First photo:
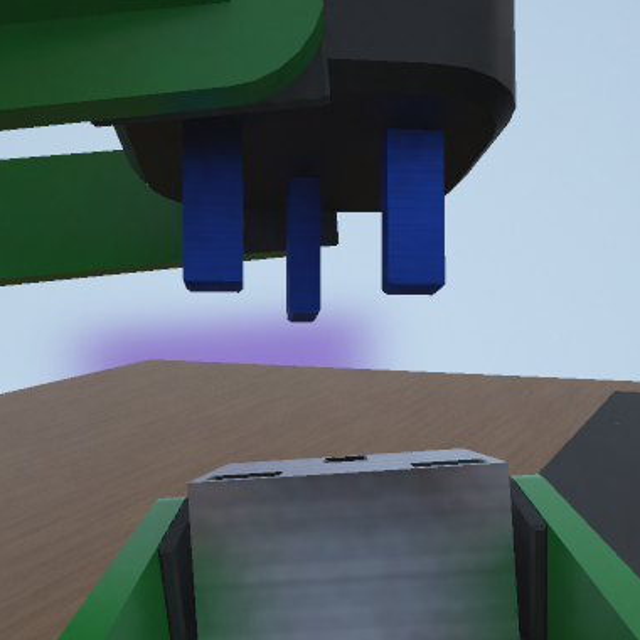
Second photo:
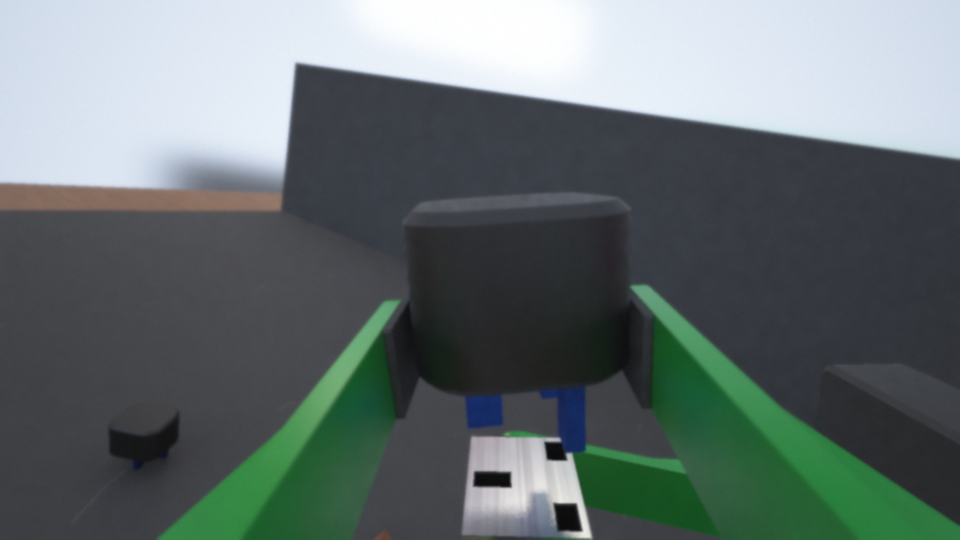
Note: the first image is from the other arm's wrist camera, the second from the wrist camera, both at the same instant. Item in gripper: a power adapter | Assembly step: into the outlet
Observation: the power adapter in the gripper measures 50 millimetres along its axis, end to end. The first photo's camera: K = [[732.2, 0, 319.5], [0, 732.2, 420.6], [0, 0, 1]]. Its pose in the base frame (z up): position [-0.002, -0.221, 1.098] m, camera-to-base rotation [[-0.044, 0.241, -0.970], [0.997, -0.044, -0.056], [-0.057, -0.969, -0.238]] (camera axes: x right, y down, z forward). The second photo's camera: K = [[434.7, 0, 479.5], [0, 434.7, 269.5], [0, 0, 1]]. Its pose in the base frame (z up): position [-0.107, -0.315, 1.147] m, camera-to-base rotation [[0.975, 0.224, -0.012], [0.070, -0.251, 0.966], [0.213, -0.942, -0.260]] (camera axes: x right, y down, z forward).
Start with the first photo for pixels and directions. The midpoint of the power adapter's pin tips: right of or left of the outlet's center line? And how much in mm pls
3 mm left

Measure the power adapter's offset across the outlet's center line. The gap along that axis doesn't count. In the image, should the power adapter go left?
No

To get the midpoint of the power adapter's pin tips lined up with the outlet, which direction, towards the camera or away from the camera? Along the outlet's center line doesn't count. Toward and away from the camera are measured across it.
Towards

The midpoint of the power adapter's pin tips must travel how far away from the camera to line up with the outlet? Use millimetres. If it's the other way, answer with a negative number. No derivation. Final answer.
-2

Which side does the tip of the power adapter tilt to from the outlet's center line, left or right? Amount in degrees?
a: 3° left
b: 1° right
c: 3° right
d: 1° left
a

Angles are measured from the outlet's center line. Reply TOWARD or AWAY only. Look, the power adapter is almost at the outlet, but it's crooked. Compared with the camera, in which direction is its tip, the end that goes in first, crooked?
TOWARD

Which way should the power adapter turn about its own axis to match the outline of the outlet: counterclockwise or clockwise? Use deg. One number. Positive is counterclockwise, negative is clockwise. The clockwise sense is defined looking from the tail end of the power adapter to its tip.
-7
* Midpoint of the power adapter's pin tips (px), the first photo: (307, 307)
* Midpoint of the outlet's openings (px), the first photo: (346, 463)
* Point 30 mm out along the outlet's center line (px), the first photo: (329, 214)
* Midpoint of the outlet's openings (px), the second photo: (522, 479)
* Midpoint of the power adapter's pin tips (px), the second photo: (517, 420)
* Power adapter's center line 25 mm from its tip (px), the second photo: (512, 316)
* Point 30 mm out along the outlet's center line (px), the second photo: (524, 371)
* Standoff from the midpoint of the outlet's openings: 19 mm
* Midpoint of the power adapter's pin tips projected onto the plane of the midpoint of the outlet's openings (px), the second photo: (516, 489)
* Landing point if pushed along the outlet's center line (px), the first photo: (318, 464)

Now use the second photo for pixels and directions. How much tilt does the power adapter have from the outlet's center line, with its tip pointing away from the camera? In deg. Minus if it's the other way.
-3

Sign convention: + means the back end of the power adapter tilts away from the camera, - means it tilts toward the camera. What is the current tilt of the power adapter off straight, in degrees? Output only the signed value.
+3

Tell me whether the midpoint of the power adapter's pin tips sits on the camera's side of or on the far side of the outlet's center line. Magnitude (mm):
3 mm to the camera's side

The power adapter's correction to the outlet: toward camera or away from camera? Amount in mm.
Away from camera, 3 mm.
